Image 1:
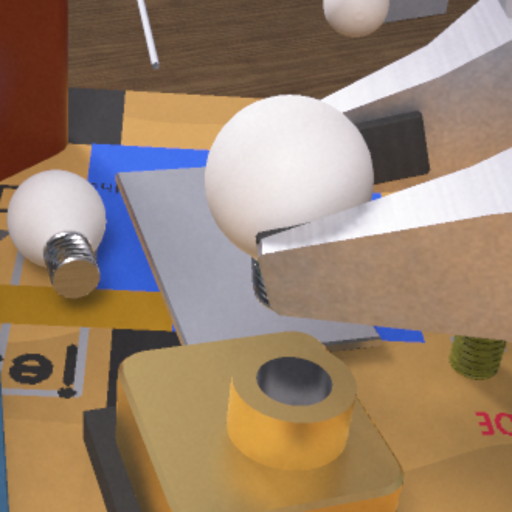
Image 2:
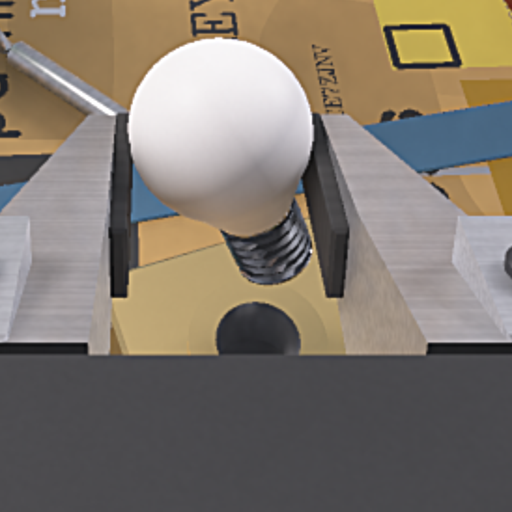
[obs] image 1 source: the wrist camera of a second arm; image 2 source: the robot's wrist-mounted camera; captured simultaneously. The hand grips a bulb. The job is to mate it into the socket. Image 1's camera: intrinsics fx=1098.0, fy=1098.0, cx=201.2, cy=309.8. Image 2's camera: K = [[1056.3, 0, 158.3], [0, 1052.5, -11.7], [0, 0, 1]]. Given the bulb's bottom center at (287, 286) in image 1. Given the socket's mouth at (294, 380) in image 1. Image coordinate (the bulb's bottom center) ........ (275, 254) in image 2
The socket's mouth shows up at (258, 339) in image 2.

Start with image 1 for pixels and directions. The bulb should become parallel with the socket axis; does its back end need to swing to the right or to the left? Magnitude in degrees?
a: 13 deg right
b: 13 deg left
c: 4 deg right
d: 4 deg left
c
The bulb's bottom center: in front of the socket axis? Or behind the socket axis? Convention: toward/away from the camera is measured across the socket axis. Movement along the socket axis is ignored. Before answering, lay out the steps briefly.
Image 1: bottom at (287, 286), socket at (294, 380)
Image 2: bottom at (275, 254), socket at (258, 339)
Let g be the gap along the axis, d the offset away from image 1's camera, and s the offset to the right in image 1
s ≈ -3.6 mm
In image 1 it looks 15.4 mm out along the axis: 0.78 g + 0.63 d + 0.01 s = 15.4
In image 2 it looks 1.0 mm across the axis (right is positive): 1.0 d + 0.05 s = 1.0
Solving: g = 18.8 mm, d = 1.2 mm
Answer: Behind
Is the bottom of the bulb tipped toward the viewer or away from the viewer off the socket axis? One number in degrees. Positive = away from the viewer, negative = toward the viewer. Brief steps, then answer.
If it were straight, the bulb would be seen about 56° from end-on
It's seen about 35° from end-on
Its back end leans 56 - 35 = 21° toward the viewer, so its bottom points away from the viewer
Answer: 21
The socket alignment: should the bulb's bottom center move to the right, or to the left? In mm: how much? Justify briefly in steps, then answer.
Bottom at (287, 286), socket at (294, 380)
Gap along the axis ≈ 18.9 mm
Pushed straight in, it lands at (274, 373)
Its miss has a component of 20.3 px to the left
Scale that way ≈ 5.69 px/mm
Offset = 20.3 / 5.69 = 3.6 mm
Answer: 3.6 mm right
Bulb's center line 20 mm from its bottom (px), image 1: (288, 209)
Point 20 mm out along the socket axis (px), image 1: (309, 287)
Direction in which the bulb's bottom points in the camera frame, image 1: [0.06, 0.56, 0.83]
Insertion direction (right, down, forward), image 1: [-0.07, 0.81, 0.59]
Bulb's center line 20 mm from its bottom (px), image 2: (235, 163)
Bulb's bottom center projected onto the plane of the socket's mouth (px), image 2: (266, 320)
